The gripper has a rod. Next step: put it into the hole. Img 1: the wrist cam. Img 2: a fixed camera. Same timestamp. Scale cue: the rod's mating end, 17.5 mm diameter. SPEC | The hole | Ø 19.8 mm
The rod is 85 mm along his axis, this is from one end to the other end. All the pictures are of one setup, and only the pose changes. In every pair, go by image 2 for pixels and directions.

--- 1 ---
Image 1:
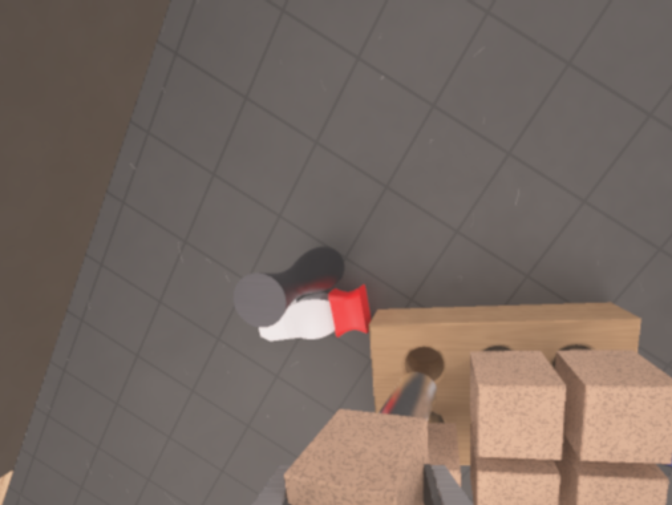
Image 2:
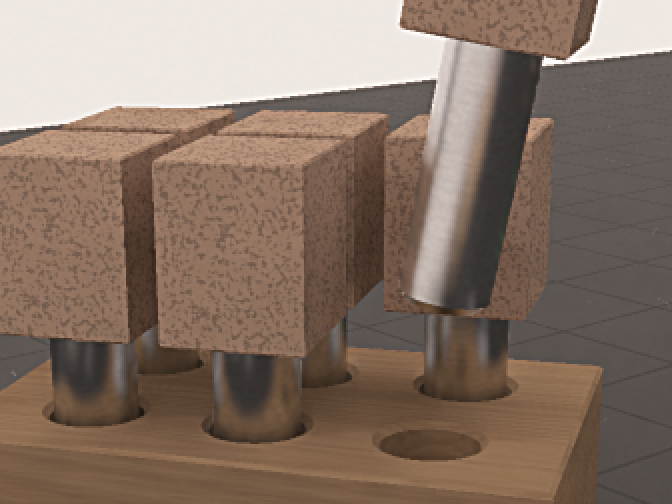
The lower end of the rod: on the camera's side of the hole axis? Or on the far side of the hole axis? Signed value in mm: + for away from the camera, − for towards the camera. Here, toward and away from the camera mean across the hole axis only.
-0.5
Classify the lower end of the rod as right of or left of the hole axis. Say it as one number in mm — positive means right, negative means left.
1.8

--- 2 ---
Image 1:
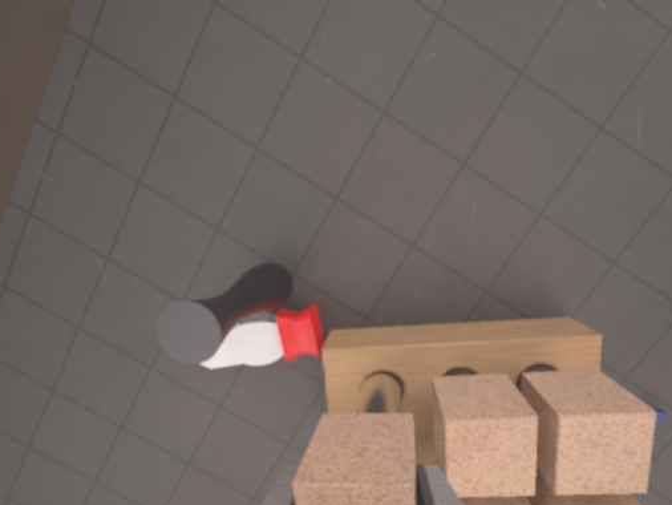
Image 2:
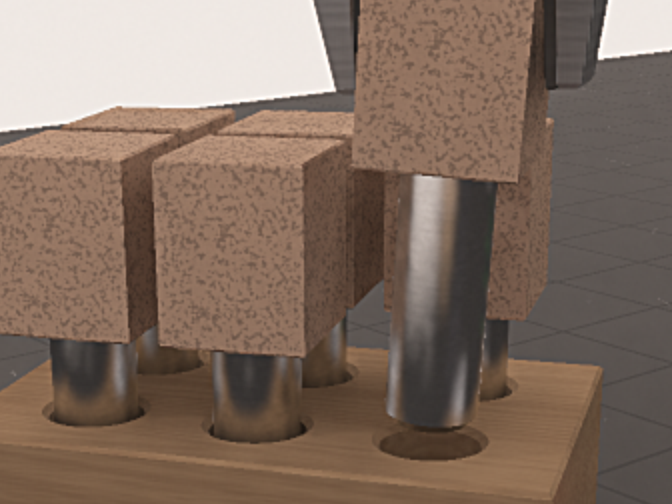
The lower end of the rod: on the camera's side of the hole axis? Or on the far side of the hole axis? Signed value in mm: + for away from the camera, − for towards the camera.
-3.0
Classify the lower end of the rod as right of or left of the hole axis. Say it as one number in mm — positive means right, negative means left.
0.0

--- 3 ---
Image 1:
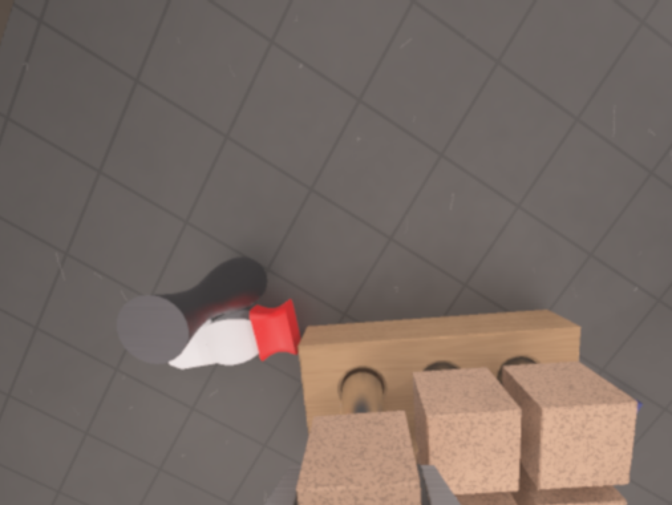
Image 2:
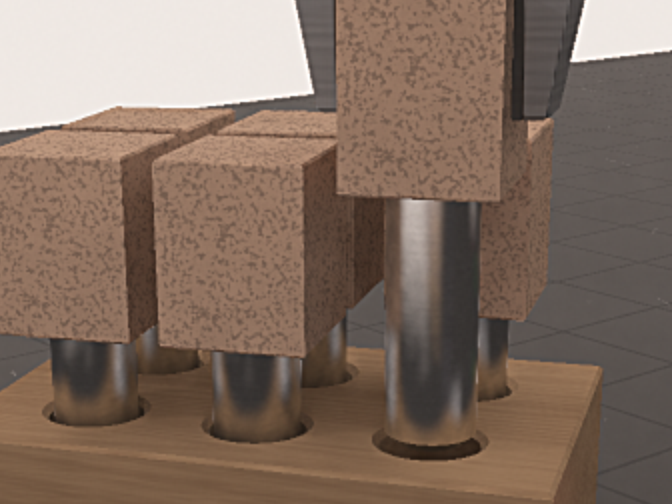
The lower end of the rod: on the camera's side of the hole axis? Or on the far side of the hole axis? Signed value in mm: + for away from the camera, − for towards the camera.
0.0
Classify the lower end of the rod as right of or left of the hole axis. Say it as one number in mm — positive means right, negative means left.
0.0

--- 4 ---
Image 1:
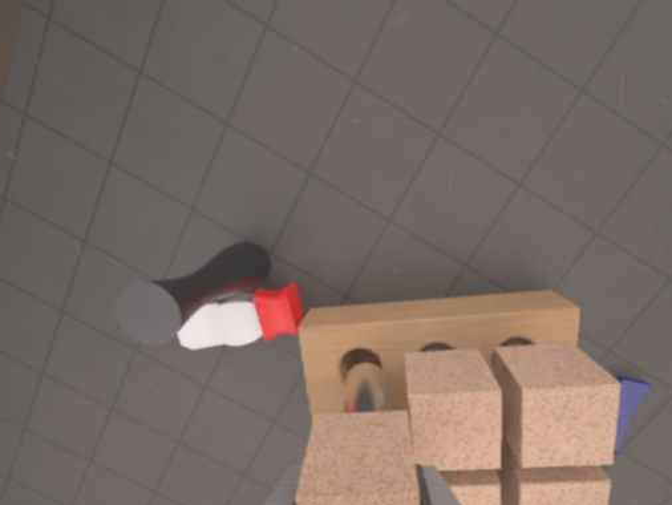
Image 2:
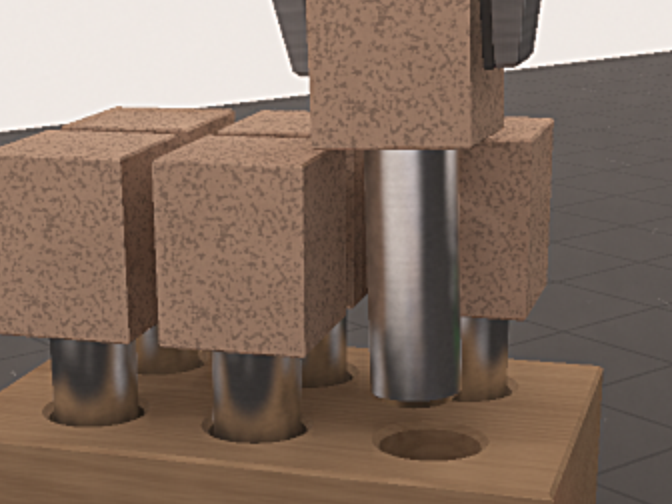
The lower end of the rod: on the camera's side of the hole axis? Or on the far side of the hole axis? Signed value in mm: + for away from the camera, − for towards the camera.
2.1
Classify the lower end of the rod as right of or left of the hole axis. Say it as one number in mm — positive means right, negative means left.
-2.7

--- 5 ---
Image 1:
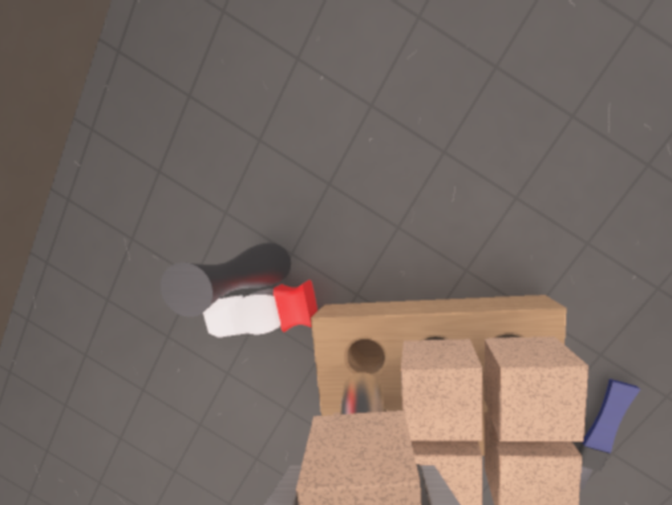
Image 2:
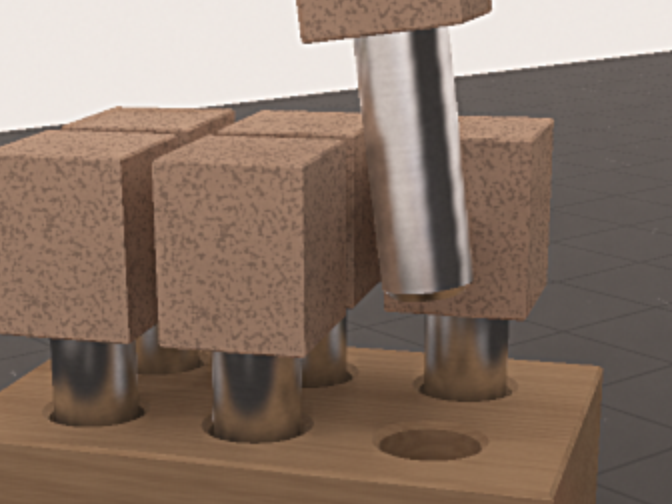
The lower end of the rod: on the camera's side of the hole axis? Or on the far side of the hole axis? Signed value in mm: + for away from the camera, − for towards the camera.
5.1
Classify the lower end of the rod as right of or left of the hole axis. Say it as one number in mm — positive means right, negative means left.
-0.6

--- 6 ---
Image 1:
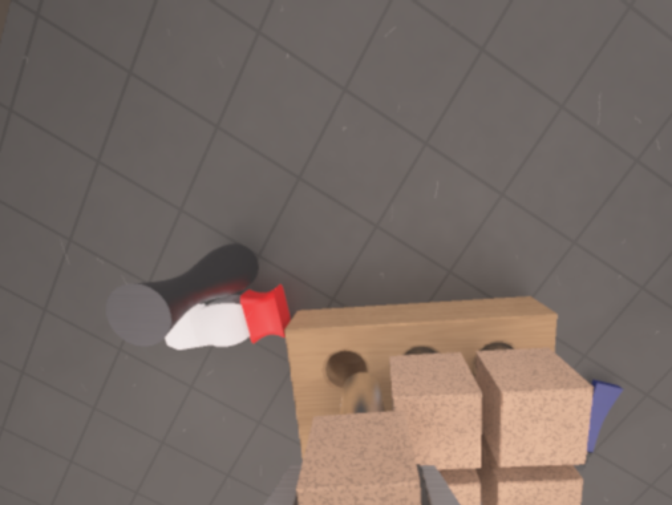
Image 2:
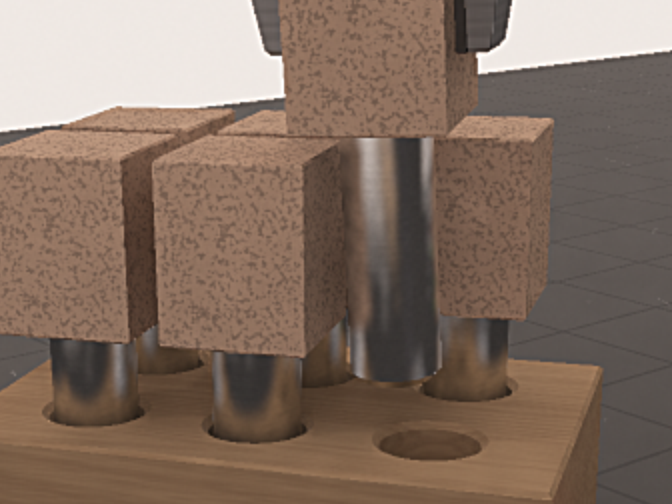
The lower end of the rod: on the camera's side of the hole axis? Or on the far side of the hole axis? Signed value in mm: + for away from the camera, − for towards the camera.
5.8
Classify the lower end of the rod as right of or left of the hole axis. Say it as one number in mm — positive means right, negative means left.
-6.7
